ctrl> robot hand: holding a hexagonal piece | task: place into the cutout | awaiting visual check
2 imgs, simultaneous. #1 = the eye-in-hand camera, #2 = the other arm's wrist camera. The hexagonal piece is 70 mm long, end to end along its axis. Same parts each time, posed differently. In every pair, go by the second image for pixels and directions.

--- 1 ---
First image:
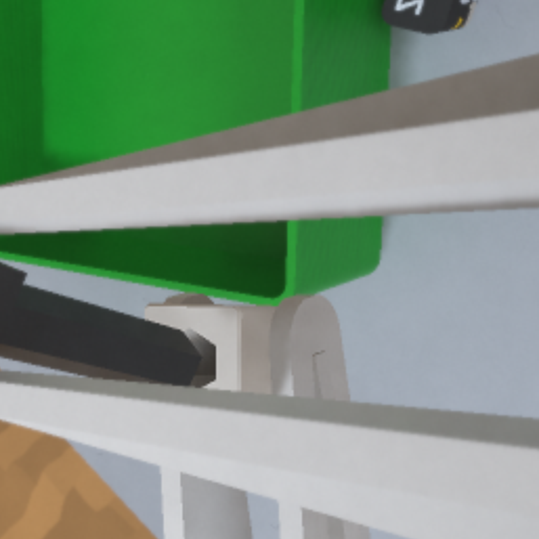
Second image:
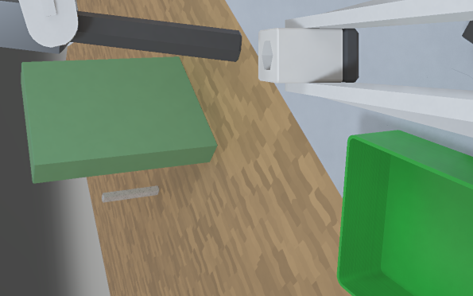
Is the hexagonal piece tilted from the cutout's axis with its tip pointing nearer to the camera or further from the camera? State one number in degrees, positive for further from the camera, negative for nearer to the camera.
-8

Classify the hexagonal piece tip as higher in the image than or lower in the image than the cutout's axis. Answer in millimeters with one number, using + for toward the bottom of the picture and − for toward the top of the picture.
-3

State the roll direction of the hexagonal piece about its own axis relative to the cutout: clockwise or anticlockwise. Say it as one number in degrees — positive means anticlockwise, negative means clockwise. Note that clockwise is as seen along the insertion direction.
-19

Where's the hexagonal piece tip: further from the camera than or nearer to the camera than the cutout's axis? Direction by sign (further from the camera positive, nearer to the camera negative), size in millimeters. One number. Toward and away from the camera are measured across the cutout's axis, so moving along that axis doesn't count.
0

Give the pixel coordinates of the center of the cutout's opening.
[267, 55]

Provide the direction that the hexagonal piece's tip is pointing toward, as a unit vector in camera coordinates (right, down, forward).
[0.99, 0.12, 0.00]

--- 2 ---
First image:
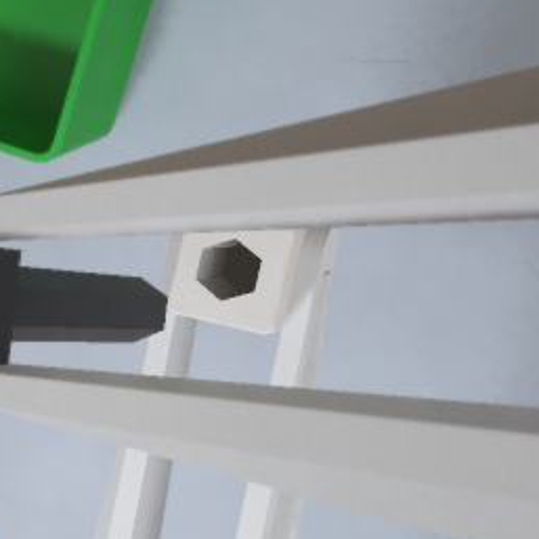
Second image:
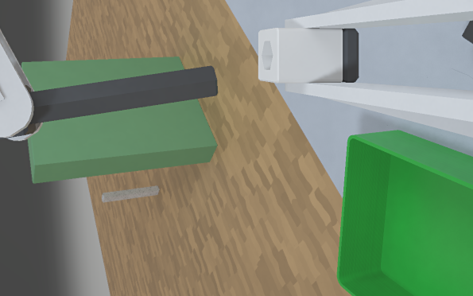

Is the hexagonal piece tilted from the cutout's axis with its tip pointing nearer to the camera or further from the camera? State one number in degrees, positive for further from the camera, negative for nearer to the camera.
-2

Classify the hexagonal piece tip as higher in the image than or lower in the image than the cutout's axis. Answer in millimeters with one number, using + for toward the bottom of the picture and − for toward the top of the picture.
7

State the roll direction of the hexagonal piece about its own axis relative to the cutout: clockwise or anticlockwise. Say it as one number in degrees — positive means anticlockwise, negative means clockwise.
7

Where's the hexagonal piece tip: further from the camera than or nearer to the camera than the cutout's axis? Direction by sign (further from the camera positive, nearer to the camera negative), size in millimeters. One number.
-7

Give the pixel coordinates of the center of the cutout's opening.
[267, 55]

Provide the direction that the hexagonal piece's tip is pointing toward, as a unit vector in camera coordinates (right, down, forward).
[0.98, -0.14, 0.11]

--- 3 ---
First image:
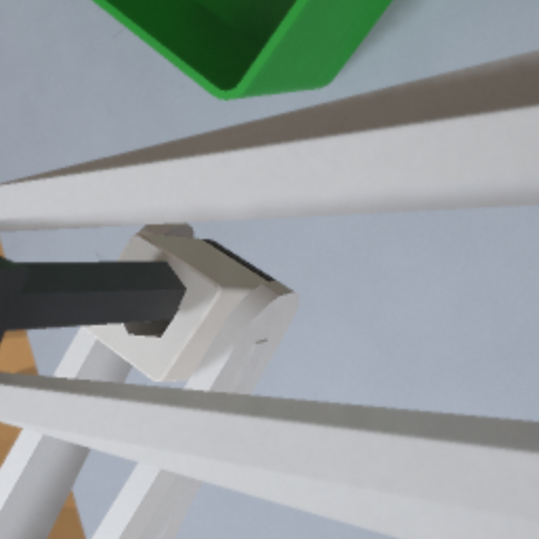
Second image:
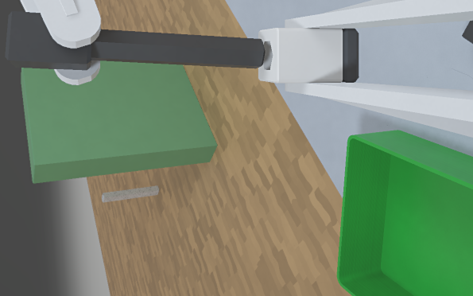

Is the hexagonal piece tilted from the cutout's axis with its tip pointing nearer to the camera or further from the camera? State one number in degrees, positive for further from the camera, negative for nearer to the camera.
0

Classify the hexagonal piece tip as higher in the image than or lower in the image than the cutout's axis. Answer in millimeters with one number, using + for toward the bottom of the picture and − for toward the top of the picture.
0

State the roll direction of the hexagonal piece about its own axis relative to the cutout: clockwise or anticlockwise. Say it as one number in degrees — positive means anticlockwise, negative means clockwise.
9

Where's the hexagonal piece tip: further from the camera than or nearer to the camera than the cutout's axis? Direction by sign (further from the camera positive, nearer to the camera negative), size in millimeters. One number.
3

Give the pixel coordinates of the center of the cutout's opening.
[267, 55]

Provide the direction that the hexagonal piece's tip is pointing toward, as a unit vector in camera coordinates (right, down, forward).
[0.99, 0.05, 0.15]

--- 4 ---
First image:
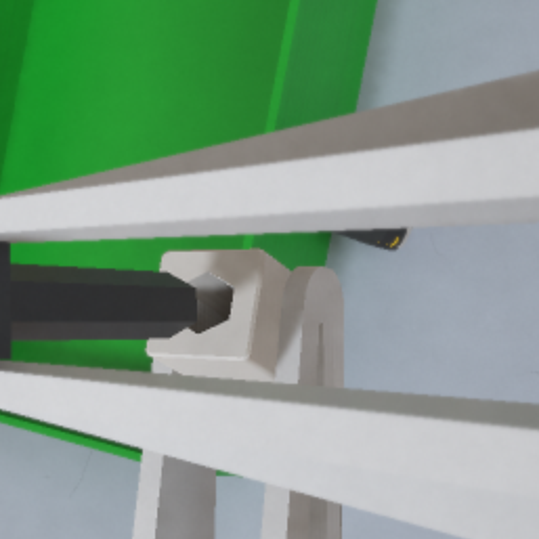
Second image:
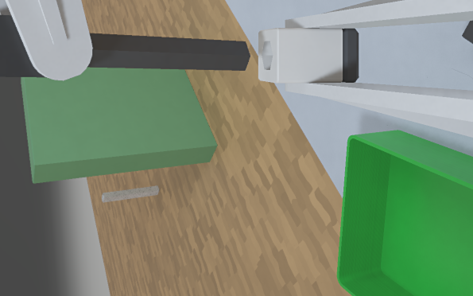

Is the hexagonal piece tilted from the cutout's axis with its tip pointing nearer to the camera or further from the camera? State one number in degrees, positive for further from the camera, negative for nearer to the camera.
18

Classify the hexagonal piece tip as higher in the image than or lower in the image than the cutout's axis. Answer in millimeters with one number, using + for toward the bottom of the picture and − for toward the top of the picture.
0

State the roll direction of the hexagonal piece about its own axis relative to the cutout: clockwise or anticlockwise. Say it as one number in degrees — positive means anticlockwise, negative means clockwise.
2

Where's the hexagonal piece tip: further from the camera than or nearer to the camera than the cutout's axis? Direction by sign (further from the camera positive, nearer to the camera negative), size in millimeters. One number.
-3

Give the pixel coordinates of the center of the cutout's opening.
[267, 55]

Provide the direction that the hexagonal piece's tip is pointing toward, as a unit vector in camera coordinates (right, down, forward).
[0.90, 0.03, 0.43]

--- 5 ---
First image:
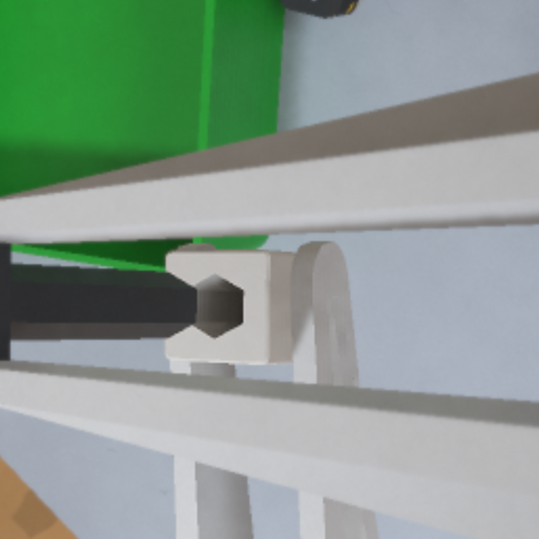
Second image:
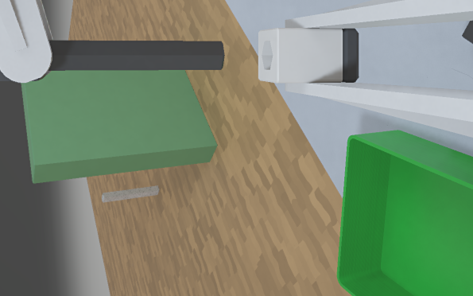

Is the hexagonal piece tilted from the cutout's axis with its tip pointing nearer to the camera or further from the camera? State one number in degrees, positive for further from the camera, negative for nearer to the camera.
0

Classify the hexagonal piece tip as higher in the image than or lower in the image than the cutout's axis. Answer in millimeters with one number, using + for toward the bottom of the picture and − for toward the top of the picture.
0

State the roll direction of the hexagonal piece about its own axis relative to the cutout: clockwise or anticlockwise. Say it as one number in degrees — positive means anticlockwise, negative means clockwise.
0

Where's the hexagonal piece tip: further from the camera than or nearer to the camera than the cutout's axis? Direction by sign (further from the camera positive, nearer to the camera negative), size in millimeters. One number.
0

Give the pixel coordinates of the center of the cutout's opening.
[267, 55]

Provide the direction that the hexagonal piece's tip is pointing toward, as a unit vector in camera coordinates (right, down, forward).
[0.99, 0.00, 0.14]
